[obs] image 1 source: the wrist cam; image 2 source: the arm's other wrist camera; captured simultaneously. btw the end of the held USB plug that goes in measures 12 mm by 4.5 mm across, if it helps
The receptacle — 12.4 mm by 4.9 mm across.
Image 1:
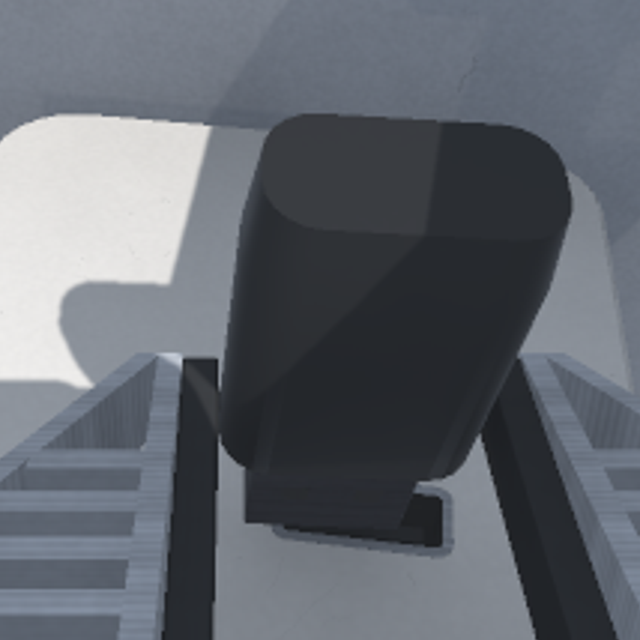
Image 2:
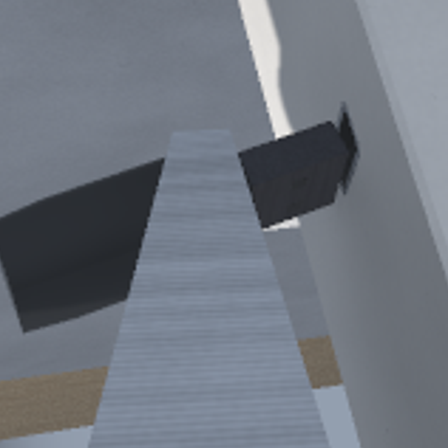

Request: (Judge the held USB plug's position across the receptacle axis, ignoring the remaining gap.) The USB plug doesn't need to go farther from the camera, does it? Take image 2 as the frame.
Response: No, it doesn't.

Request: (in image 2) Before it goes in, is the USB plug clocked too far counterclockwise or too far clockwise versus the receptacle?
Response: counterclockwise

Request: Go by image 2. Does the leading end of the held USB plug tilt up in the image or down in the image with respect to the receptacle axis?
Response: up

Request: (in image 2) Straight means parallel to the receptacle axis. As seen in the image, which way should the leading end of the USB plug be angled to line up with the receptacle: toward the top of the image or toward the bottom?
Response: bottom

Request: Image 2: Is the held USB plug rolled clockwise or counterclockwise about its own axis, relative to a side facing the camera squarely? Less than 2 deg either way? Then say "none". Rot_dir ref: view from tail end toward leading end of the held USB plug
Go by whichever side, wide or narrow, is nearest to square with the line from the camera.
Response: counterclockwise

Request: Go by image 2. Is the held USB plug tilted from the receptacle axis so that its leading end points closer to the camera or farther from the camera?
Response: farther

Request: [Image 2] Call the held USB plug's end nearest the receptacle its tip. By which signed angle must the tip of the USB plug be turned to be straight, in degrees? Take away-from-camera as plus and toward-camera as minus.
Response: -8°
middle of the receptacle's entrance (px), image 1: (362, 512)
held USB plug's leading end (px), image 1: (320, 500)
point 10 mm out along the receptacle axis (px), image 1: (374, 430)
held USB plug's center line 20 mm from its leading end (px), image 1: (360, 362)
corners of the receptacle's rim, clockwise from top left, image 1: (287, 478), (442, 496), (442, 549), (281, 529)
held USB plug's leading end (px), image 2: (333, 162)
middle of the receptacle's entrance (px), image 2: (344, 150)
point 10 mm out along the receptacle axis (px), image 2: (256, 168)
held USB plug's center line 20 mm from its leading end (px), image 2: (168, 221)
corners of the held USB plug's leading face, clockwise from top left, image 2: (331, 118), (350, 151), (335, 204), (318, 173)
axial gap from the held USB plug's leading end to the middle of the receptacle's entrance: 1 mm
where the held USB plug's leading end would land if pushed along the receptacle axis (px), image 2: (340, 161)
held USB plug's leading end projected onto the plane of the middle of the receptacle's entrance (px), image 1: (319, 507)
